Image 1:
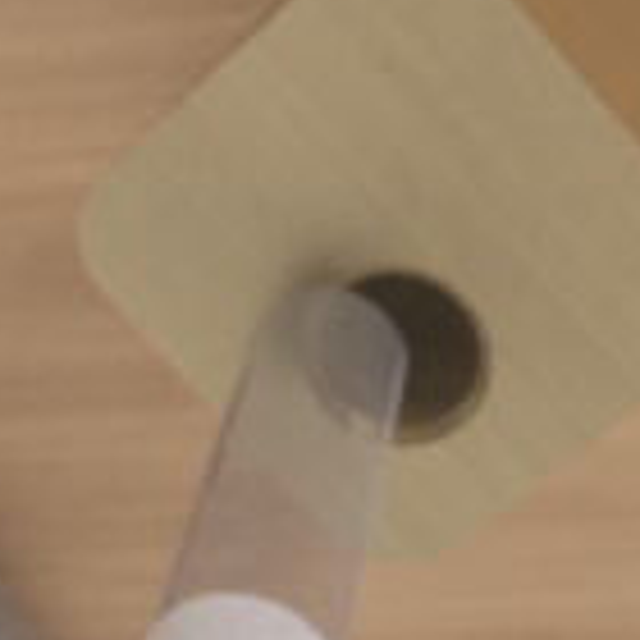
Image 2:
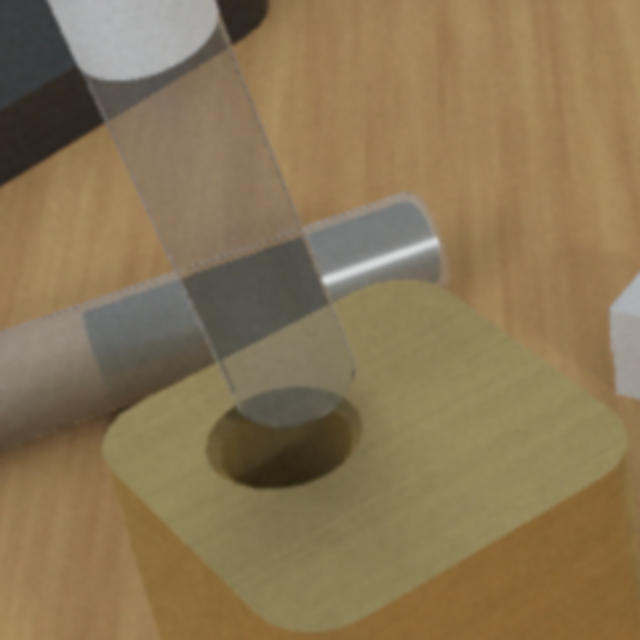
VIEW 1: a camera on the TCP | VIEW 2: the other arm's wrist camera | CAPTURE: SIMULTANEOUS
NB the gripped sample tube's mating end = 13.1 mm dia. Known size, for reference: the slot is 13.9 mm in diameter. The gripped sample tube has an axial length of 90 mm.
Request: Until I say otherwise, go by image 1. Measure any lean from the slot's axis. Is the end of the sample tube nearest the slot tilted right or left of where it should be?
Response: left

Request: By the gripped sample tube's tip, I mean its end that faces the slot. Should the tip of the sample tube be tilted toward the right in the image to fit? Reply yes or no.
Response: yes

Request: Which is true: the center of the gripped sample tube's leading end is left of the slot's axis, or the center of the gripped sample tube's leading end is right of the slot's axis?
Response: left

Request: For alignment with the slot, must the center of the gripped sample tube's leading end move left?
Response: no

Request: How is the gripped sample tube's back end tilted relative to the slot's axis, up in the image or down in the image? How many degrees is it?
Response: down, 6°

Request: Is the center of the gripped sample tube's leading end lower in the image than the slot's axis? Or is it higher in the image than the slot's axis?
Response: higher

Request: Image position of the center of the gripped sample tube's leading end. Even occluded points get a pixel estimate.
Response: (327,353)

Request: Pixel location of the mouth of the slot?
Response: (394,356)

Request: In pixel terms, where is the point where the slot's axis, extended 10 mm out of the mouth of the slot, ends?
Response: (366,404)

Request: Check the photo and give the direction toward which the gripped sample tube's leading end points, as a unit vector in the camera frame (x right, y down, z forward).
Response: [0.12, -0.52, 0.85]

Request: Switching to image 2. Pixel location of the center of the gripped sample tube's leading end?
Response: (297,386)

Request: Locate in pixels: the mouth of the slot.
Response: (284,436)

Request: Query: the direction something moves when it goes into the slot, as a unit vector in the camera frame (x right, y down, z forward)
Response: [0.10, 0.73, 0.67]

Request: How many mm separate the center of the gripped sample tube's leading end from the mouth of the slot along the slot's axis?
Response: 2.6 mm

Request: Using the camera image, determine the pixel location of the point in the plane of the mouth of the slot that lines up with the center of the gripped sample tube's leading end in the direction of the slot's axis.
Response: (301,405)

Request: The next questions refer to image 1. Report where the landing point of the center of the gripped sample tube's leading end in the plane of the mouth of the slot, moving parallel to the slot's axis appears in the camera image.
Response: (335,340)

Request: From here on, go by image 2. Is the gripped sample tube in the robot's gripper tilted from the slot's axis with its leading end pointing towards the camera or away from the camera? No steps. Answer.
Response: away

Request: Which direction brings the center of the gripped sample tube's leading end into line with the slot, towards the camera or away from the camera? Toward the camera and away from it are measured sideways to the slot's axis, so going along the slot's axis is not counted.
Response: towards
